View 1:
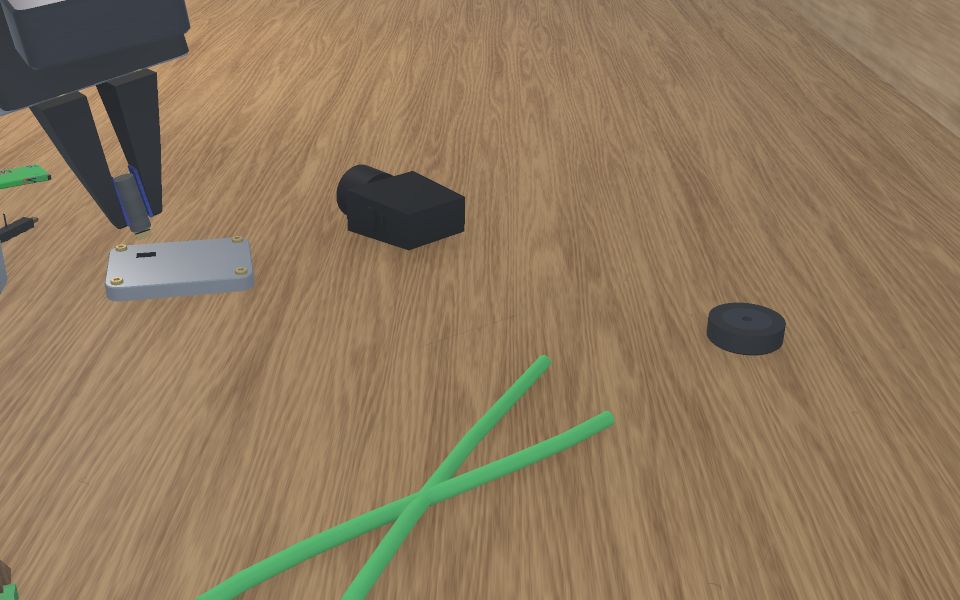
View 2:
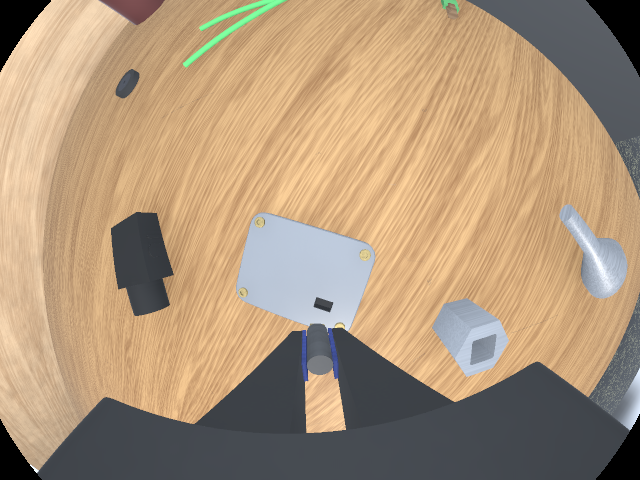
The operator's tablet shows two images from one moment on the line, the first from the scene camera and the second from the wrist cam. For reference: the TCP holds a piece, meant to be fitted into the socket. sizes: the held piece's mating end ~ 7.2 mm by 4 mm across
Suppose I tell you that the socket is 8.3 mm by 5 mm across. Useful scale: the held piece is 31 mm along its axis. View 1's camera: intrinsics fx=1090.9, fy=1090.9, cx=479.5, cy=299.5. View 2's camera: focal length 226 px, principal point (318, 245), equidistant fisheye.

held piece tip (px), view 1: (144, 237)
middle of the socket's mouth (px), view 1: (146, 254)
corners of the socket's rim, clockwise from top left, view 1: (137, 253), (155, 252), (155, 256), (136, 257)
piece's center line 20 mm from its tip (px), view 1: (130, 199)
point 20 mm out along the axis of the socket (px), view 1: (141, 215)
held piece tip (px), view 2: (316, 327)
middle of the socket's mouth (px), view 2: (323, 304)
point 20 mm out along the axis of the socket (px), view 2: (316, 320)
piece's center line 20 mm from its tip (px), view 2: (318, 349)
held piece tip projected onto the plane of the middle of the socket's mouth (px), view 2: (318, 323)
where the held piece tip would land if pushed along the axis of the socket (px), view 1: (145, 246)

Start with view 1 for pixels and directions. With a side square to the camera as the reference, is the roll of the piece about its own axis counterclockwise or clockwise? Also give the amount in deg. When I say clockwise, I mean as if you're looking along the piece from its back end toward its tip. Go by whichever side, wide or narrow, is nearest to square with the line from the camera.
Unclear from this view: probably between 16° clockwise and 13° counterclockwise. A closer look or another angle would help.

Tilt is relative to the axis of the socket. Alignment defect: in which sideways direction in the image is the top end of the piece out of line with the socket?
Left

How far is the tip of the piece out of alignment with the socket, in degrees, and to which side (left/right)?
12 degrees, right

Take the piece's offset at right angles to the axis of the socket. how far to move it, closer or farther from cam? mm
closer, 10.7 mm

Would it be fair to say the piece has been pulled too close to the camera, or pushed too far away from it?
pushed

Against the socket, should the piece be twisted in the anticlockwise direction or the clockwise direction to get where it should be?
clockwise

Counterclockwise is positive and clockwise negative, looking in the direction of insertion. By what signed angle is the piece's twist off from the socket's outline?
+11°

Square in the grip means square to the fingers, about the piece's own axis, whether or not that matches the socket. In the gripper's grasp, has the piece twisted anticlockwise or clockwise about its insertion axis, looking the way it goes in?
Clockwise

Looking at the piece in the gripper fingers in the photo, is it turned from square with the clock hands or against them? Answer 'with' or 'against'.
with
